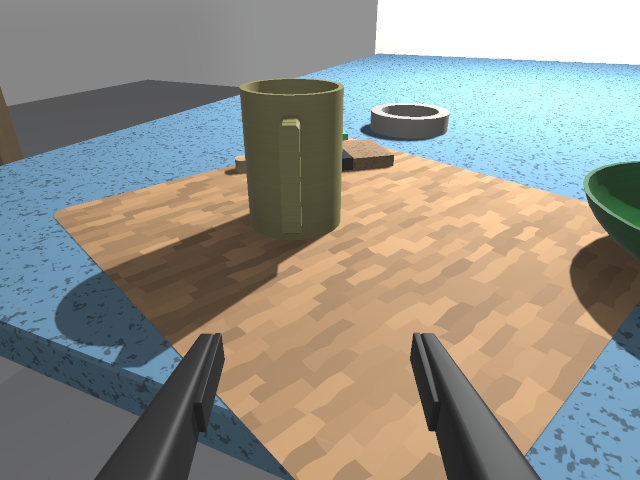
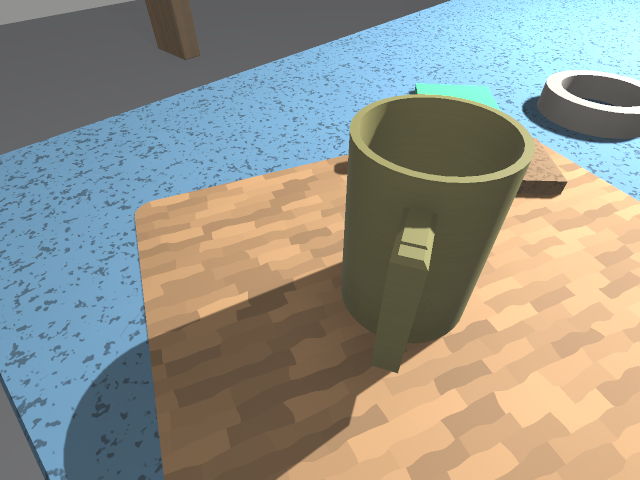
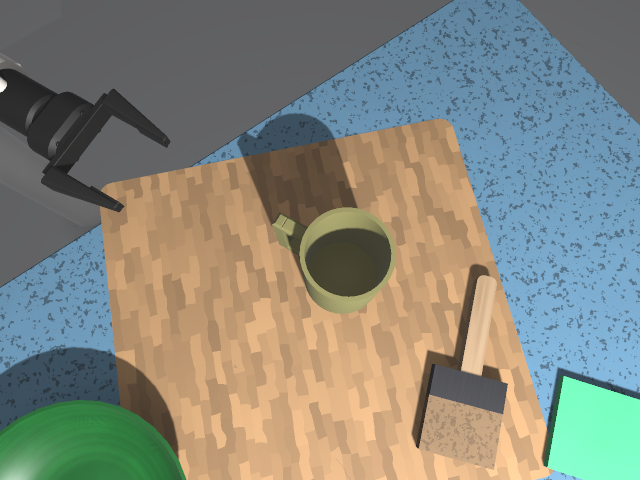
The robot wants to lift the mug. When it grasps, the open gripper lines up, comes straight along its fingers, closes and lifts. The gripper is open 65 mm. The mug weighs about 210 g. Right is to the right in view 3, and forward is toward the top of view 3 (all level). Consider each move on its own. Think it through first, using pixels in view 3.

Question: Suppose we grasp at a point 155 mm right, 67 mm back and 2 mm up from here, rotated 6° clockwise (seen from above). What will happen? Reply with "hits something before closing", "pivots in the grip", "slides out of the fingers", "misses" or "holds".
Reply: Open fingertips: (294, 277) and (339, 217)
Their height above the table: 46 mm
Way in: clear.
The fingers overlap it by 34 mm from their tips.
Width at the pads: 38 mm
Once gripped, the pads press on it head-on.
Weight: about 210 g
Center of mass: (337, 263)
The pads can hold that.
Answer: holds

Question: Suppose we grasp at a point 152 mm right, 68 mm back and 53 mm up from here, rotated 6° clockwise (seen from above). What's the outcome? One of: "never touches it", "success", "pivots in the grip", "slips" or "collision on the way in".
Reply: Open fingertips: (286, 267) and (338, 199)
Their height above the table: 97 mm
Way in: clear.
The fingers overlap it by 5 mm from their tips.
They meet a corner or a slope.
That's too steep for friction to hold.
Answer: slips

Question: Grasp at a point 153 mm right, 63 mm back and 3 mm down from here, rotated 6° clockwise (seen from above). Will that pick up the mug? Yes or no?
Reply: Open fingertips: (292, 273) and (337, 214)
Their height above the table: 41 mm
Way in: clear.
The fingers overlap it by 30 mm from their tips.
Width at the pads: 11 mm
Once gripped, the pads press on it head-on.
Weight: about 210 g
Center of mass: (337, 263)
The pads can hold that.
Answer: Yes

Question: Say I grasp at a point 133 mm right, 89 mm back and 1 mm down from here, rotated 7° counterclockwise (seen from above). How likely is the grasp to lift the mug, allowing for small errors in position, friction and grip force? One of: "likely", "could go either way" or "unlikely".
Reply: Open fingertips: (274, 308) and (306, 239)
Their height above the table: 44 mm
Way in: a finger hits the mug at (283, 230).
Answer: unlikely

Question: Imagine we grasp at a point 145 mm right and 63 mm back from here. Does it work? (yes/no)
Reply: Open fingertips: (286, 275) and (325, 212)
Their height above the table: 44 mm
Way in: clear.
The fingers overlap it by 24 mm from their tips.
Width at the pads: 11 mm
Once gripped, the pads press on it head-on.
Weight: about 210 g
Center of mass: (337, 263)
The pads can hold that.
Answer: yes
